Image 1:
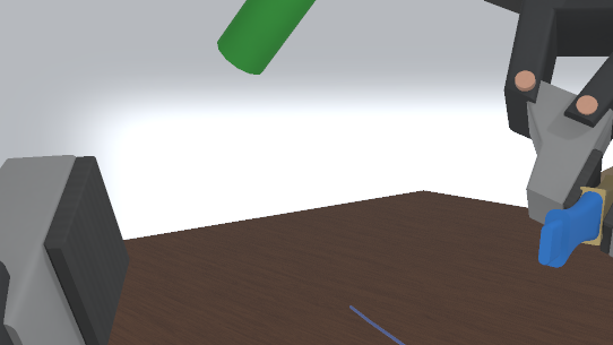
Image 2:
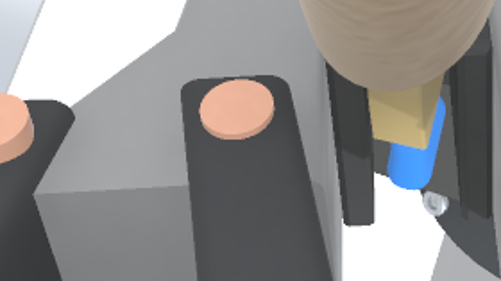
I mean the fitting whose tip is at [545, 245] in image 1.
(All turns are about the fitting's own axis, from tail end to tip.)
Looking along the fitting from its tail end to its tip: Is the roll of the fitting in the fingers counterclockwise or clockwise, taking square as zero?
Clockwise
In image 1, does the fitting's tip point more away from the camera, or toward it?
Toward
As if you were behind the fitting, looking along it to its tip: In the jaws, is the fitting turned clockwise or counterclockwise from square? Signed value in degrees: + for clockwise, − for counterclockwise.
16.4
